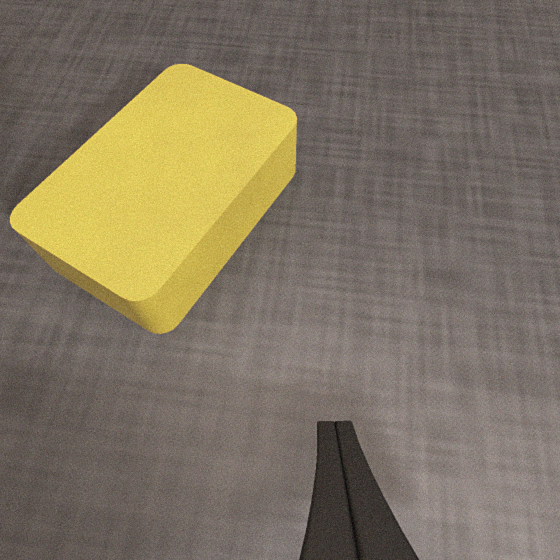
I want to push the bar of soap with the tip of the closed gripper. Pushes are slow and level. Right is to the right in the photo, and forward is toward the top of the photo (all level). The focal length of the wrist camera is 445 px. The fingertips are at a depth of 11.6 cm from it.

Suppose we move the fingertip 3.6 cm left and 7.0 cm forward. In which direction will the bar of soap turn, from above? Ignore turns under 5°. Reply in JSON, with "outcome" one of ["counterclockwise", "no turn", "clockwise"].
{"outcome": "counterclockwise"}
